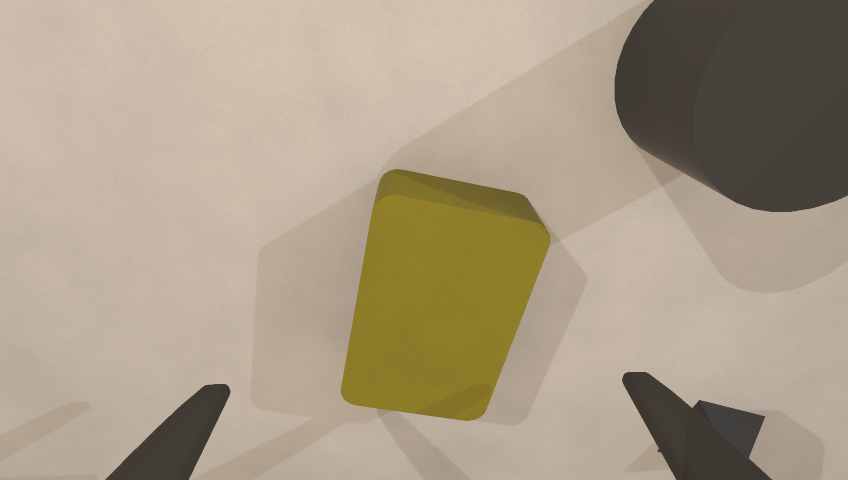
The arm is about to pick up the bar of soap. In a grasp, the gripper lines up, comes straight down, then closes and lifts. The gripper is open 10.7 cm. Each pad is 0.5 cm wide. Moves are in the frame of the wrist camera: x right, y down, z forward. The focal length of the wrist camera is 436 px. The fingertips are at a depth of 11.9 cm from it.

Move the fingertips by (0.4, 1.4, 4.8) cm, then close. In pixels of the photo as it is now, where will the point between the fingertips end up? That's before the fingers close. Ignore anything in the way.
(436, 379)

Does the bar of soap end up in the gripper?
No

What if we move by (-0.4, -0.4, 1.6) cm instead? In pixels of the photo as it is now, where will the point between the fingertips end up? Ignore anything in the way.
(411, 354)

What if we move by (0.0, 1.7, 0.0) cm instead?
(426, 444)

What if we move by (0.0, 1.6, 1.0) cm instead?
(426, 426)

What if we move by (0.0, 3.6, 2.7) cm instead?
(426, 465)

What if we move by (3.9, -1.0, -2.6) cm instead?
(612, 375)

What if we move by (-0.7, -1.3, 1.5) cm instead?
(402, 323)

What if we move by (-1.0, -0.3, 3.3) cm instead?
(396, 342)
